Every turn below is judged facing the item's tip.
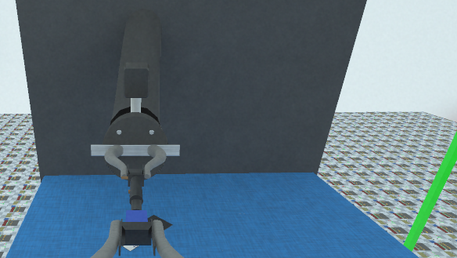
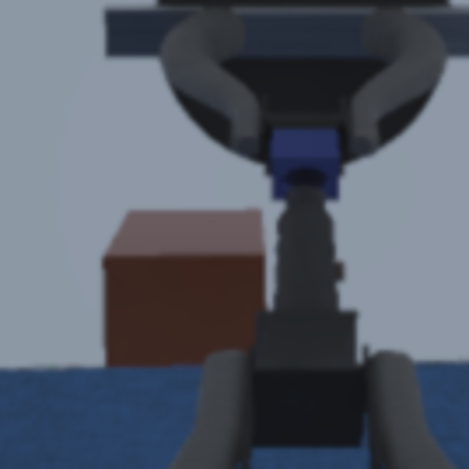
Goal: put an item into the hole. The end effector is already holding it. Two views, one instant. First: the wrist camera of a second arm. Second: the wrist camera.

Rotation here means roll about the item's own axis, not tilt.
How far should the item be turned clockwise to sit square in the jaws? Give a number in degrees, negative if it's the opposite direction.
0
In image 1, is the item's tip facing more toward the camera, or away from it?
toward
